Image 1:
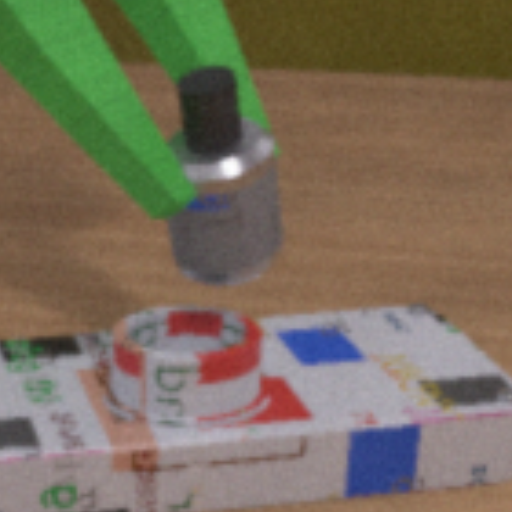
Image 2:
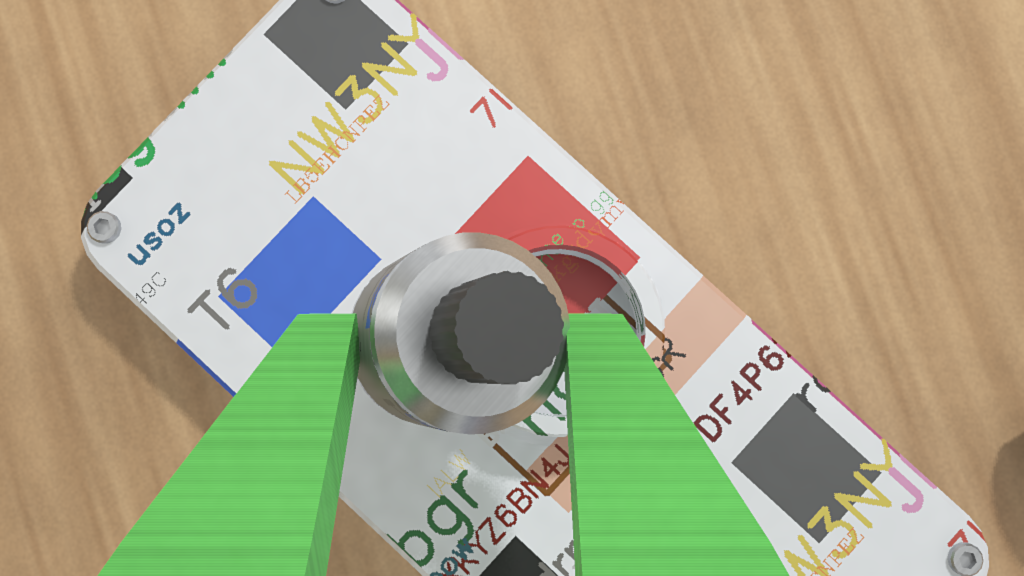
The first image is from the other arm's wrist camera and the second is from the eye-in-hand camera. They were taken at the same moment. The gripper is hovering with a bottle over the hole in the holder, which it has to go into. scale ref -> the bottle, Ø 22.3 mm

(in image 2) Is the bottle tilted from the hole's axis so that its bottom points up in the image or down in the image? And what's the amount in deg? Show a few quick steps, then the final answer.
Bottom at [429, 339]
30 mm back along its center line: [488, 330]
If it were straight, that would be at [408, 328]
The difference has a component of 1.2 px down in the image
At about 9.58 px/mm, that's 1.2 / 9.58 = 0.1 mm
Its back end leans asin(0.1 / 30) = 0° that way
So: 0°
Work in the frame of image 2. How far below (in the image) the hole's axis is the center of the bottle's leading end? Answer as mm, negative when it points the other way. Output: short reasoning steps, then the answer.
Bottom at [429, 339], hole at [559, 330]
Gap along the axis ≈ 9.1 mm
Pushed straight in, it lands at [434, 341]
Its miss has a component of 11.3 px down in the image
Scale that way ≈ 7.14 px/mm
Offset = 11.3 / 7.14 = 1.6 mm
So: +1.6
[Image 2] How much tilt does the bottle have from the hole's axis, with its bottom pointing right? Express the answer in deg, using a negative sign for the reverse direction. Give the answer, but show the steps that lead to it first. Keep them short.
Bottom at [429, 339]
30 mm back along its center line: [488, 330]
If it were straight, that would be at [408, 328]
The difference has a component of 80.0 px right
At about 9.58 px/mm, that's 80.0 / 9.58 = 8.4 mm
Its back end leans asin(8.4 / 30) = 16° that way, so its bottom points left
So: -16
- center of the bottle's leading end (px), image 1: [229, 260]
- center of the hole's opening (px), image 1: [187, 330]
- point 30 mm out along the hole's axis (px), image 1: [191, 176]
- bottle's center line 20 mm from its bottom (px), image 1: [217, 169]
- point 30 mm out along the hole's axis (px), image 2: [571, 318]
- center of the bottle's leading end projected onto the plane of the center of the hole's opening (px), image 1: [228, 304]
